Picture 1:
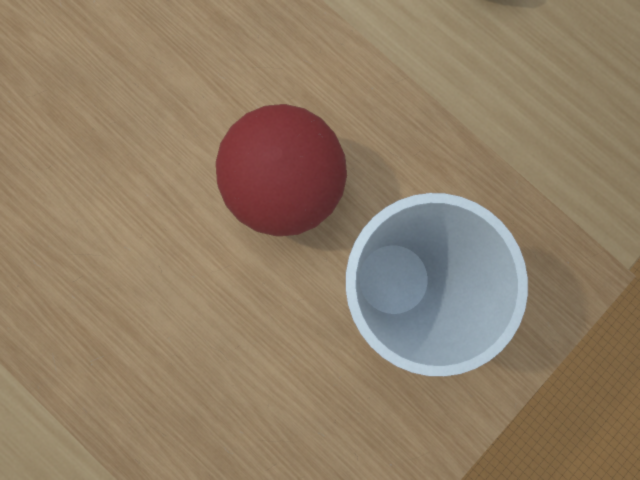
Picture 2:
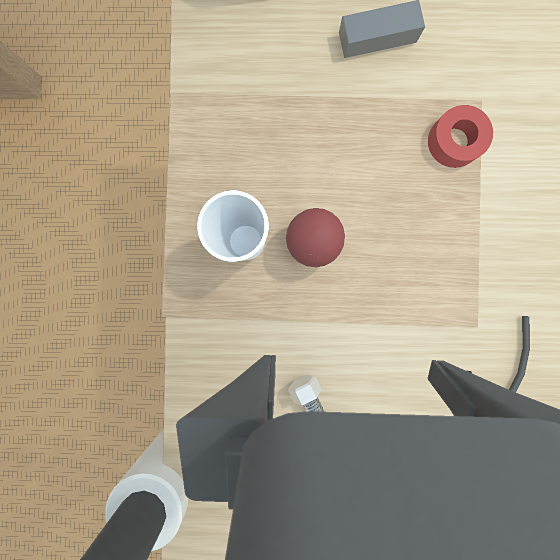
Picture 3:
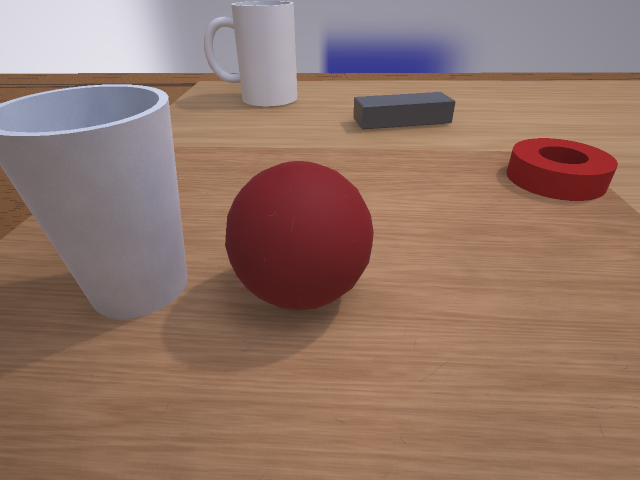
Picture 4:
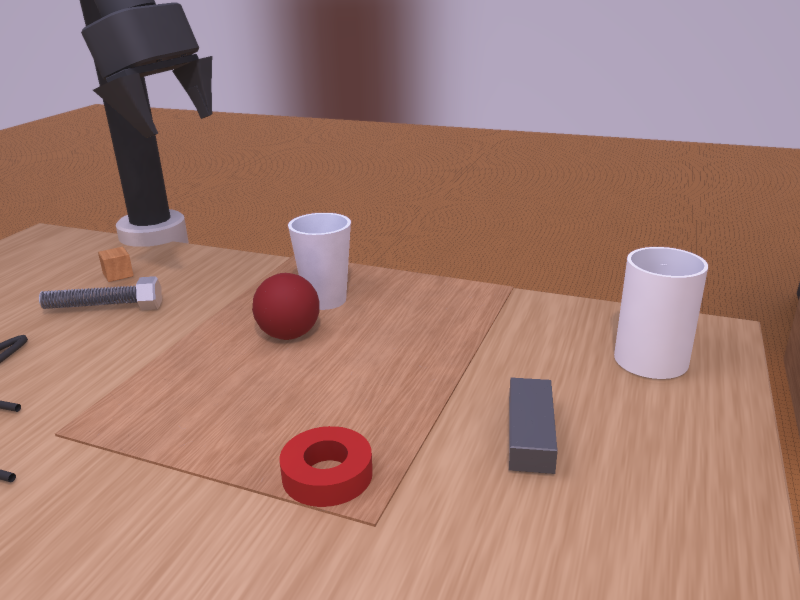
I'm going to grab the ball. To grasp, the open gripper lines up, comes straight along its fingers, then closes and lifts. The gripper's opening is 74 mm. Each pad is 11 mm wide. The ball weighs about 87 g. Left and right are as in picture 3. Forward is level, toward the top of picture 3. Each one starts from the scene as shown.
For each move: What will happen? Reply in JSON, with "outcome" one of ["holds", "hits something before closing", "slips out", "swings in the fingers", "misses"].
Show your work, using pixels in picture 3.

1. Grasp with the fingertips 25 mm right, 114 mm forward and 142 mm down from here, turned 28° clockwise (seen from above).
Open fingertips: [275, 141] and [419, 174]
Their height above the table: 61 mm
Way in: clear.
Between the pads: nothing. They close 3 mm to the side of it.
Answer: {"outcome": "misses"}

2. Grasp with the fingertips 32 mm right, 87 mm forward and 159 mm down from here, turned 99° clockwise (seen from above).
Open fingertips: [346, 274] and [370, 181]
Their height above the table: 44 mm
Way in: clear.
The fingers overlap it by 21 mm from their tips.
They meet a corner or a slope.
That's too steep for friction to hold.
Answer: {"outcome": "slips out"}
